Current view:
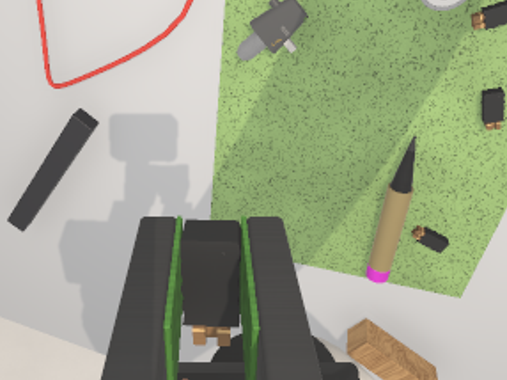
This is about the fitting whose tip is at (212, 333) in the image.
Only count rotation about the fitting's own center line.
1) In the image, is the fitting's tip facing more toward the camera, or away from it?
Away
